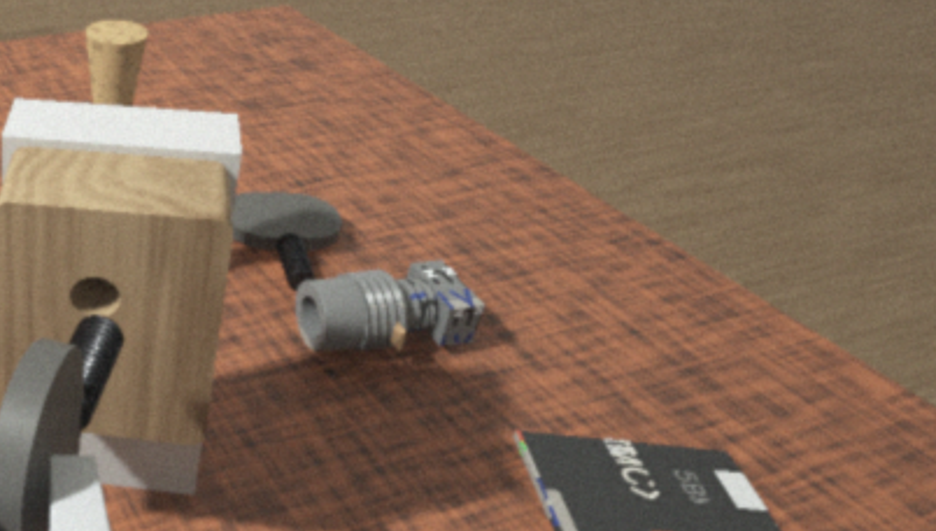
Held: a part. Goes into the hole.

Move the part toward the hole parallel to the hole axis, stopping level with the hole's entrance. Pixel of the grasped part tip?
(104, 298)
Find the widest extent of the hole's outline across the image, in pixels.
51 px
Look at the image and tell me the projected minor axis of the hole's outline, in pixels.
40 px
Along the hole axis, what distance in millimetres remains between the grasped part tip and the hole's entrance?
11 mm
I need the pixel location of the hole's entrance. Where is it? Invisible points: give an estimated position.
(95, 297)
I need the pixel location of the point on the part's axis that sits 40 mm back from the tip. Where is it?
(31, 482)
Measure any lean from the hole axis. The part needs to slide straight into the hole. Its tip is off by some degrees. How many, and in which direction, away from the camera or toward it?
3 degrees, away from the camera.
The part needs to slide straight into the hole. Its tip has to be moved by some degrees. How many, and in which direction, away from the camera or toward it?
3 degrees, toward the camera.
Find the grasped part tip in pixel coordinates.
(100, 334)
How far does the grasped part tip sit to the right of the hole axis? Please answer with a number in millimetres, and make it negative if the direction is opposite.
2
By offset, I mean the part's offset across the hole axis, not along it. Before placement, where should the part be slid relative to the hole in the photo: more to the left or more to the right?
It should be slid more to the left.
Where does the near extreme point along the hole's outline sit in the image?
(97, 277)
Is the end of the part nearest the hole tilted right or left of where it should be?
right
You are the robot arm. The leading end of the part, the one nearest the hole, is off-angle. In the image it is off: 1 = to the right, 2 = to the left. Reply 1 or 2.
1
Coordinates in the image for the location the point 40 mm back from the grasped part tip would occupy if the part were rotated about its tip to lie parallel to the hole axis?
(80, 502)
